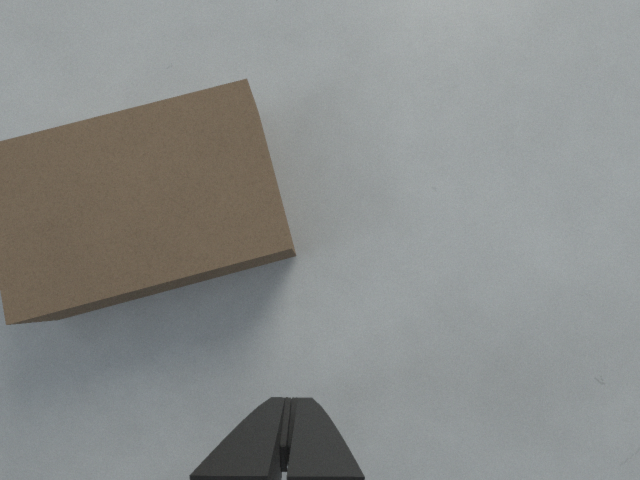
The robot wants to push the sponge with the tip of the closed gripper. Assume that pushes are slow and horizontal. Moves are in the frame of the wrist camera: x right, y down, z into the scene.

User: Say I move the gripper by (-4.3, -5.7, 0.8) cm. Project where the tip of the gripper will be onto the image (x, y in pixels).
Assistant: (174, 244)

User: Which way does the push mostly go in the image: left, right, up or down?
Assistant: up

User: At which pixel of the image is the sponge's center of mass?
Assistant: (147, 205)

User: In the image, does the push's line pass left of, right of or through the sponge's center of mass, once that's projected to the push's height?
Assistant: Through it

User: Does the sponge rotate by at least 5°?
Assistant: No.

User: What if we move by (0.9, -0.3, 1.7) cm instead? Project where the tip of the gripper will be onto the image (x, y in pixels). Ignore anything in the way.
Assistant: (317, 382)
